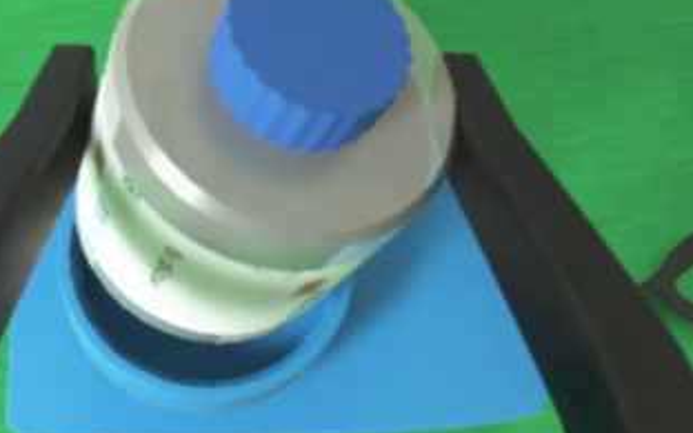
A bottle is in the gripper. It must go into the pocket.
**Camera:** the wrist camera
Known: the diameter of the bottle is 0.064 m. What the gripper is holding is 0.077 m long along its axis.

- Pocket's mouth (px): (208, 251)
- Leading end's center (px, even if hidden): (209, 214)
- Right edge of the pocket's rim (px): (335, 277)
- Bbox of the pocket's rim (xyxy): [77, 136, 336, 378]
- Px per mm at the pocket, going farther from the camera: 3.8
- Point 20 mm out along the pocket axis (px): (215, 221)
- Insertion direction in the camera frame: [-0.10, 0.53, 0.84]
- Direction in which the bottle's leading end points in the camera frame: [-0.26, 0.52, 0.81]
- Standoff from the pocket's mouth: 10.8 mm
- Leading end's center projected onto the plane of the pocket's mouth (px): (206, 230)

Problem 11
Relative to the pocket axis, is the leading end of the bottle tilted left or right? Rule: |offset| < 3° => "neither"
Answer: Left

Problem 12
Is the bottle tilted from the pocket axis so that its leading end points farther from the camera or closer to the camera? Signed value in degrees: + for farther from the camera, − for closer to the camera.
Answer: -2

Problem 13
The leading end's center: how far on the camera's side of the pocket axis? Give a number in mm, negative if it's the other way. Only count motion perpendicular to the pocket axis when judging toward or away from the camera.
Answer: -5.2

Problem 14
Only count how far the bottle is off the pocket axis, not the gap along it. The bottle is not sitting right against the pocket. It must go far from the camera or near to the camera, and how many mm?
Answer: Near to the camera, by 5.2 mm.
